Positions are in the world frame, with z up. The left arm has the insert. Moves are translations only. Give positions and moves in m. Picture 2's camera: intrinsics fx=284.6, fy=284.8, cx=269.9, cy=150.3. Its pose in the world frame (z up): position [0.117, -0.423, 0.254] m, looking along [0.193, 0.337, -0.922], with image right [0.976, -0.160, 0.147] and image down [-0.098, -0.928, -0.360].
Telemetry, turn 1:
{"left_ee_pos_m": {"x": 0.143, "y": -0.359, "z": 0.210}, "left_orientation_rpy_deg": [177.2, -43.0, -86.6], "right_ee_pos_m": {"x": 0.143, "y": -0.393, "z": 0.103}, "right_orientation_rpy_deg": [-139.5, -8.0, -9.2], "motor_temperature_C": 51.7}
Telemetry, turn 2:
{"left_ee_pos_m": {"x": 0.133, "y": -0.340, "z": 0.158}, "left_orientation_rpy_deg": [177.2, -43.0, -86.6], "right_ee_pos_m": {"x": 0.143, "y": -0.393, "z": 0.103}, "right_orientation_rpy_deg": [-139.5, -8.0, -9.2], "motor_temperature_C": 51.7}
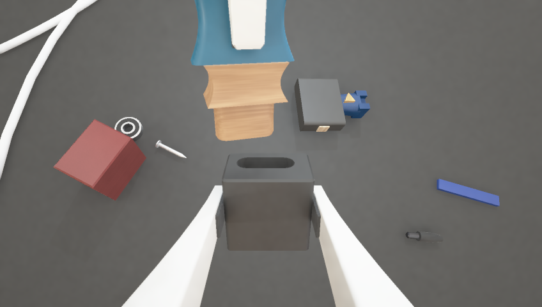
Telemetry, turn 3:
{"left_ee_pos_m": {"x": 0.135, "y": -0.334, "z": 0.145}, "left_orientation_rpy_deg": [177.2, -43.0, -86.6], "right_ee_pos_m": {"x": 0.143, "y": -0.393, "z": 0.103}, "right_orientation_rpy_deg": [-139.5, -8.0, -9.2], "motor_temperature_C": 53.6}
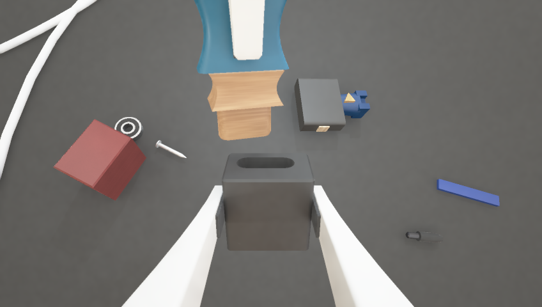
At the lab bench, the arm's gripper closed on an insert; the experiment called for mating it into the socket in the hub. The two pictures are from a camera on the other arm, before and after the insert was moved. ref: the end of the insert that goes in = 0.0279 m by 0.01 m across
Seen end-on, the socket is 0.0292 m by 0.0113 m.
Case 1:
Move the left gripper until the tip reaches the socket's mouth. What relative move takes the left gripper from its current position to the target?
{"x": 0.008, "y": -0.018, "z": 0.004}
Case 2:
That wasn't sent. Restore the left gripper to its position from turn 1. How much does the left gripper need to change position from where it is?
{"x": 0.008, "y": -0.025, "z": 0.065}
